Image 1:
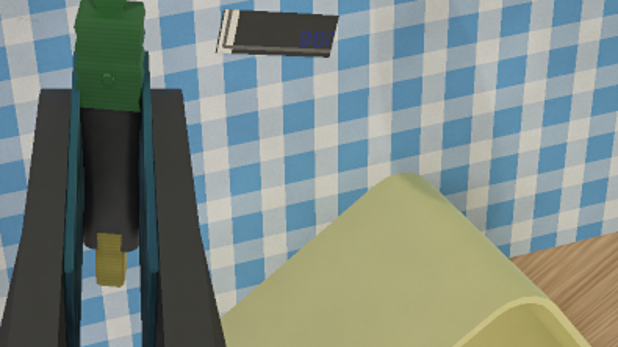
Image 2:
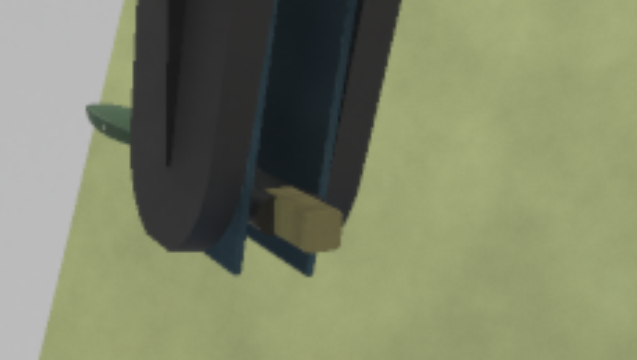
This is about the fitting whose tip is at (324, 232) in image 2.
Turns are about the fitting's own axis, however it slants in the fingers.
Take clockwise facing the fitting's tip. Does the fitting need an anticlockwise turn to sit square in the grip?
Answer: No
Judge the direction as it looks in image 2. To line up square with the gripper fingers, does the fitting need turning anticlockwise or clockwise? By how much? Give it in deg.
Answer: Clockwise, 7 degrees
